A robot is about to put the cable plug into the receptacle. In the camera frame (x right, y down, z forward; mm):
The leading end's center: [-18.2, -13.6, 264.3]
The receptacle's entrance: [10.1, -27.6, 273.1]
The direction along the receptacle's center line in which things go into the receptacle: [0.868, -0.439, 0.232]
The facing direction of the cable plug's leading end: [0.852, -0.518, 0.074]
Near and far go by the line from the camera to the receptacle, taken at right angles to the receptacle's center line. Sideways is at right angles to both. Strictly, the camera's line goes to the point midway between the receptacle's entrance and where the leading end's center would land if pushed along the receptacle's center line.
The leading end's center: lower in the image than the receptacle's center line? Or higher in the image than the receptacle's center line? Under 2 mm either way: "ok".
ok
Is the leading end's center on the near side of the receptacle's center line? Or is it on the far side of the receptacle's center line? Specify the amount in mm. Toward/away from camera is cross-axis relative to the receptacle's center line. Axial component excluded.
near side, 1.2 mm
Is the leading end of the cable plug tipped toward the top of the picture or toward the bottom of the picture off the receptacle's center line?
up
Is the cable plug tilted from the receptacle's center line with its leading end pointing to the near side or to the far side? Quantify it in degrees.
near side, 8.8 deg
